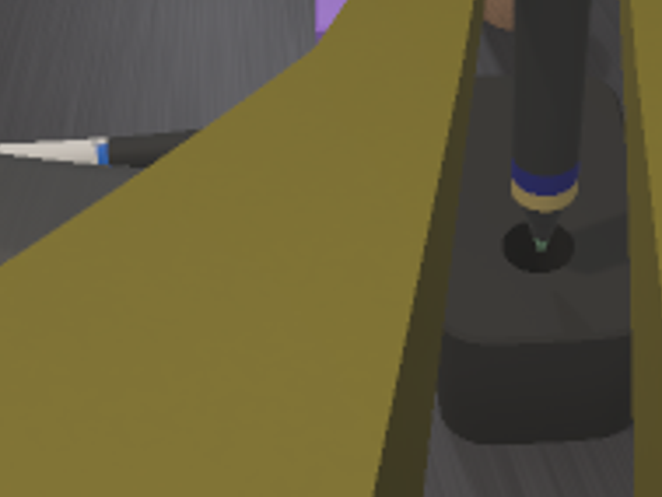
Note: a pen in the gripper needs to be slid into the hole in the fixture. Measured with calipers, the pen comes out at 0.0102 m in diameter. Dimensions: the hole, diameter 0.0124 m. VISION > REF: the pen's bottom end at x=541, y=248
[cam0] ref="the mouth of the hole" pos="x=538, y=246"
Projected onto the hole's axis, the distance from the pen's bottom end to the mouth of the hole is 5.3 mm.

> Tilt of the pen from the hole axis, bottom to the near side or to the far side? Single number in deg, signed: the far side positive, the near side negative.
0

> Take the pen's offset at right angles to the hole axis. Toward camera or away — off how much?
5 mm toward the camera.

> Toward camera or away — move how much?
5 mm away from the camera.

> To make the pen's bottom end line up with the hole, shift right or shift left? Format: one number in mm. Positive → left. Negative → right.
1

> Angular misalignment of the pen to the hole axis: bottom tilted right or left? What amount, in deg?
0°
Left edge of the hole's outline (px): x=502, y=244
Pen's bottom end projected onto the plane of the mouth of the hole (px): x=540, y=266
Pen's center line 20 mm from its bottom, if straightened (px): x=544, y=171
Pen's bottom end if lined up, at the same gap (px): x=539, y=227
